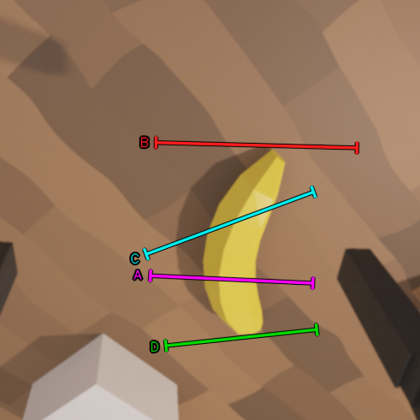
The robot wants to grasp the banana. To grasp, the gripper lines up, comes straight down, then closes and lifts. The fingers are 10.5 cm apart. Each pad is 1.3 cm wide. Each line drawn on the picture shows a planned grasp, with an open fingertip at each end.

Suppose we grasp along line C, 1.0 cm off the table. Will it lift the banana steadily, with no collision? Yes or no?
Yes
